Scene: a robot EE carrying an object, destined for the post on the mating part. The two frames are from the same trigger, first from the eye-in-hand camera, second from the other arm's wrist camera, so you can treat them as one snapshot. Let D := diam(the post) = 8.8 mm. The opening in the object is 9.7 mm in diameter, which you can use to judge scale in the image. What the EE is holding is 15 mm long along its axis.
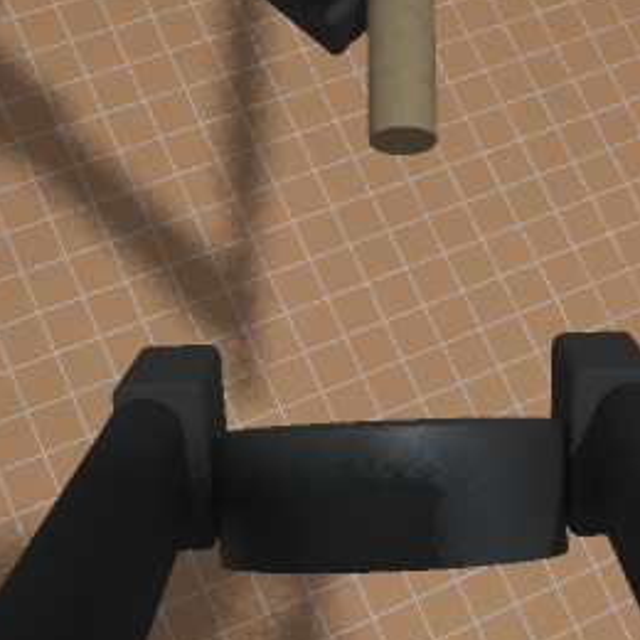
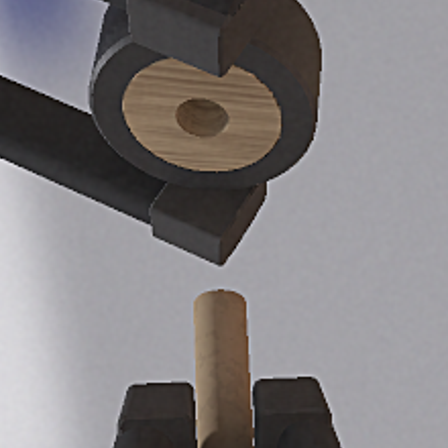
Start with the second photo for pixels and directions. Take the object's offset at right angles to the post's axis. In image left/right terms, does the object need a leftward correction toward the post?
No

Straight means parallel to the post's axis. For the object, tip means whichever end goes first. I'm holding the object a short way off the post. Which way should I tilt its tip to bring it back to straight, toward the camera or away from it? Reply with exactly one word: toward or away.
away

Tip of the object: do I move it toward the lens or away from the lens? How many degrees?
Away from the lens, 2°

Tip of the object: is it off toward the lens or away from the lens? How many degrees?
Toward the lens, 2°

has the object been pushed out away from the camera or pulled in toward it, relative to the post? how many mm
pulled in toward the camera, 2.3 mm

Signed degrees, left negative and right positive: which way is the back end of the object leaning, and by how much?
+8°

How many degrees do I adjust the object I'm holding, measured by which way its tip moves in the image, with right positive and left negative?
8°
